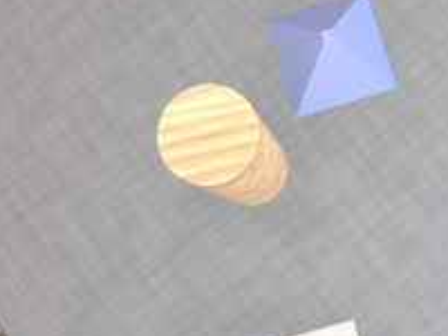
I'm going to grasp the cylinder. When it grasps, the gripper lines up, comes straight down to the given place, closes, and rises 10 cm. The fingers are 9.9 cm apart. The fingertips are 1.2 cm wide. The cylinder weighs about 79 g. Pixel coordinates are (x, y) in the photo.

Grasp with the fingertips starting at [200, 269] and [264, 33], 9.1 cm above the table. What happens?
It's held firmly, and lifts cleanly.
